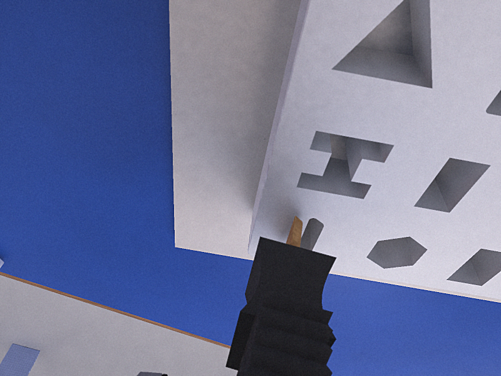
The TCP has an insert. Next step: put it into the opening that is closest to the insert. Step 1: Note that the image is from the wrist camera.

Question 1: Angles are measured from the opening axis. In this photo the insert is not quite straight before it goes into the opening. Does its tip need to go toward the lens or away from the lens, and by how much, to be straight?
Toward the lens, 8°
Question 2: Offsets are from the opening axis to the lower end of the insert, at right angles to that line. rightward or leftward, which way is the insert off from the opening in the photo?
leftward
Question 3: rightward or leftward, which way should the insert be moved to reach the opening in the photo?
rightward
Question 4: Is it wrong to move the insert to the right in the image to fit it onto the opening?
No
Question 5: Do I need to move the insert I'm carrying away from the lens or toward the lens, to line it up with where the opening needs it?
I need to move it away from the lens.
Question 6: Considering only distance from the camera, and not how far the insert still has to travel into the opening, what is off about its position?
It is too close to the camera
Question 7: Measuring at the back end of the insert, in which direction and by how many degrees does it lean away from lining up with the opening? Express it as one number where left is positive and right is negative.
+5°
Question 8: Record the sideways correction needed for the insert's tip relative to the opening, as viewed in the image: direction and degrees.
Left, 5°
